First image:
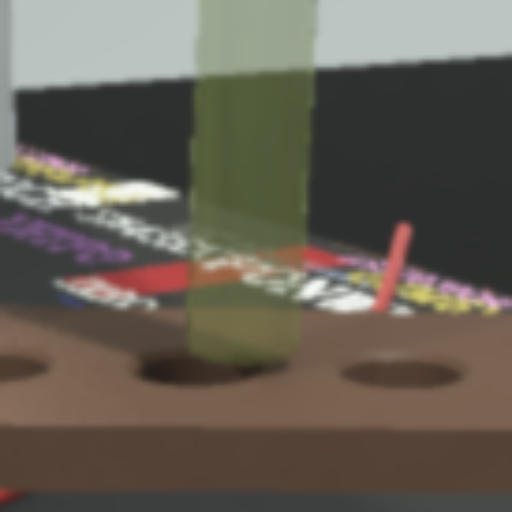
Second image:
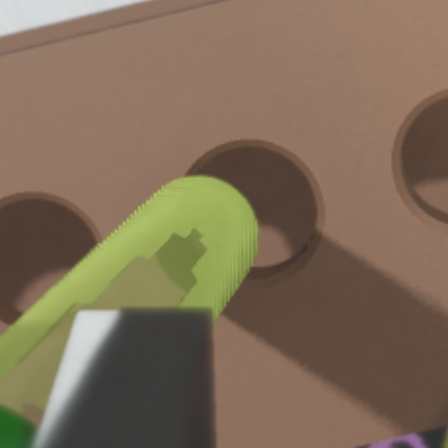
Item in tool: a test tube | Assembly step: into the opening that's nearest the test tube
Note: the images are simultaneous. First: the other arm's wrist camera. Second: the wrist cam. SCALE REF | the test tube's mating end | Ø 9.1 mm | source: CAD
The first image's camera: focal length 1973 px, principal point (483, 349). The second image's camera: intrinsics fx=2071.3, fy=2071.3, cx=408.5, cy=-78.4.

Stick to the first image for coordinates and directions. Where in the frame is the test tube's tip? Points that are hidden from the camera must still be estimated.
(242, 351)

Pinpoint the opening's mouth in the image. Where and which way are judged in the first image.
(195, 366)

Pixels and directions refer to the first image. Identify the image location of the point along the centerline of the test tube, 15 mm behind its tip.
(250, 170)

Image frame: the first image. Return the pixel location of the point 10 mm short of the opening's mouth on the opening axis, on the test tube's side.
(195, 246)

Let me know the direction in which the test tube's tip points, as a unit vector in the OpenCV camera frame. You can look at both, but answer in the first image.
[-0.08, 0.96, 0.27]

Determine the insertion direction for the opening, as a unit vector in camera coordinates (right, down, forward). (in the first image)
[-0.04, 0.96, 0.27]

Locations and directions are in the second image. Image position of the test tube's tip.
(199, 234)

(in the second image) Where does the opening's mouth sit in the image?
(249, 214)

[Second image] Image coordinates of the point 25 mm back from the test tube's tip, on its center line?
(133, 311)

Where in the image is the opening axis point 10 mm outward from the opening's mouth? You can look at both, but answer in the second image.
(234, 240)

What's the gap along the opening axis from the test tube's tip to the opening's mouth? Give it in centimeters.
0.13 cm

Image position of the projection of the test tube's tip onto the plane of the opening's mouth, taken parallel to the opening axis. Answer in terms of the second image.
(202, 230)

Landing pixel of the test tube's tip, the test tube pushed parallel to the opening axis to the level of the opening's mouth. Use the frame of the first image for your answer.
(242, 365)

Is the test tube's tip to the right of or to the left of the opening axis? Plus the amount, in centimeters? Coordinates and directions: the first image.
Right, 0.38 cm

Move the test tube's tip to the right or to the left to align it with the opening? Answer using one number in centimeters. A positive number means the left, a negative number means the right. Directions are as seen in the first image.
0.38

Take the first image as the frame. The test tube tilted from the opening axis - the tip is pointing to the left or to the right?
Left

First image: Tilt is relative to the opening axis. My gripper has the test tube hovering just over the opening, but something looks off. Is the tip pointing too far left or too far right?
Too far left.

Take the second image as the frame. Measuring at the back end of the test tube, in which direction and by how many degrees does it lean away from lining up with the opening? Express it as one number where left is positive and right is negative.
+2.2°

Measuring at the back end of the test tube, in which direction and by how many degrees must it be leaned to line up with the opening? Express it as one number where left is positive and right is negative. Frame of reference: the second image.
-2.2°
